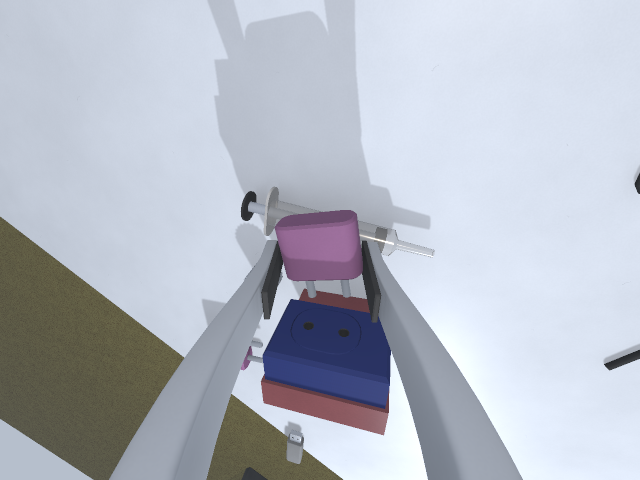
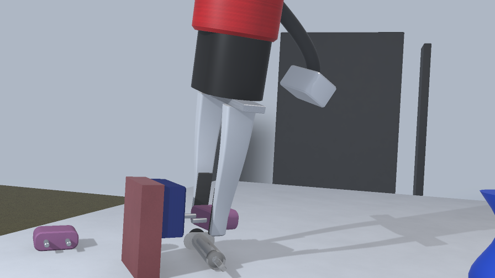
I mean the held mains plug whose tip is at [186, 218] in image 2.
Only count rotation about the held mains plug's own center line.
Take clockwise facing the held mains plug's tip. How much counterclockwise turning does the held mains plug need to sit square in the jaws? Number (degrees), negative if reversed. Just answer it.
-11
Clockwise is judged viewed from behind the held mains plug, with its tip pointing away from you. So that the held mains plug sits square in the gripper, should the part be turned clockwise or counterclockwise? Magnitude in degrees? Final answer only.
Counterclockwise, 11 degrees
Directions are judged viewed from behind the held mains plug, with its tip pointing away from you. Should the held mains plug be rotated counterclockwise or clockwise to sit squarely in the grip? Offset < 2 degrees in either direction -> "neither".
Counterclockwise
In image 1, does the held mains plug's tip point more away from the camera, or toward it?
Away
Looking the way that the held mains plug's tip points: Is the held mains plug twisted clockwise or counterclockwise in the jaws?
Clockwise
